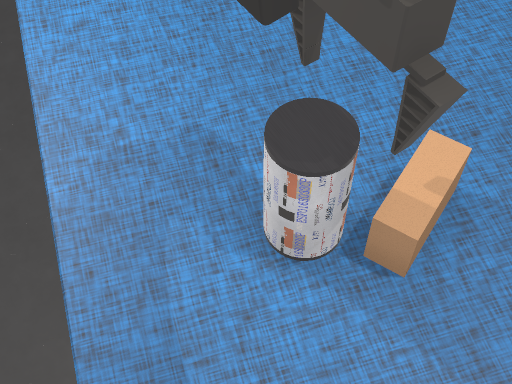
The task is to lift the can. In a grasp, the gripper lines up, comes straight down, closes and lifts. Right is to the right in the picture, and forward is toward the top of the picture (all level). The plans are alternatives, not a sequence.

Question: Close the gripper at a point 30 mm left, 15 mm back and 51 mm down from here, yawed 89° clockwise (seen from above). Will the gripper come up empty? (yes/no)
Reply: no

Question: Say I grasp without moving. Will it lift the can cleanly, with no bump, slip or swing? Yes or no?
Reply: No

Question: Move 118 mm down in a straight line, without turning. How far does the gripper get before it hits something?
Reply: About 75 mm

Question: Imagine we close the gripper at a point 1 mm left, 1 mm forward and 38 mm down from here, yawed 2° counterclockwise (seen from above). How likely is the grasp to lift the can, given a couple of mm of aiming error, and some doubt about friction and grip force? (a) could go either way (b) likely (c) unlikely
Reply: c

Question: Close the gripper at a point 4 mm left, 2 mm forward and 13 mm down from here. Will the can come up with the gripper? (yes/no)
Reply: no

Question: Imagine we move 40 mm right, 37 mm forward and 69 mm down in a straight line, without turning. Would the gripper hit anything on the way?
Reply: No.
